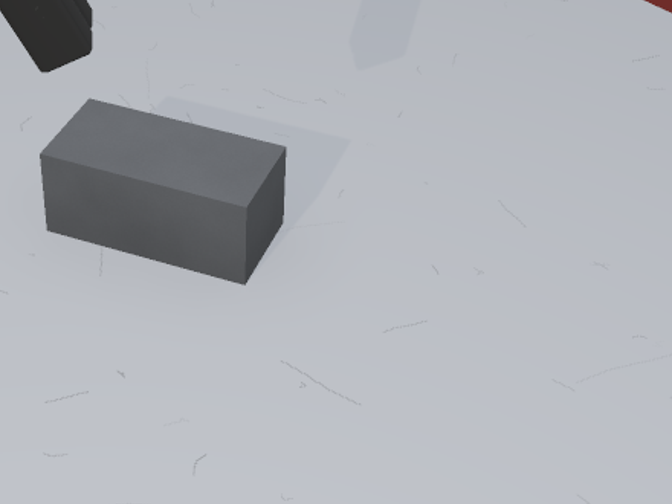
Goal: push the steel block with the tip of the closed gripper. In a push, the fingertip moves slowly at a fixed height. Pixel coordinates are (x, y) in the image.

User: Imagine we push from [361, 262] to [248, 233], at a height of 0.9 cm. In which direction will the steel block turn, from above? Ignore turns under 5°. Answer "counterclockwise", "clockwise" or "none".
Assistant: none
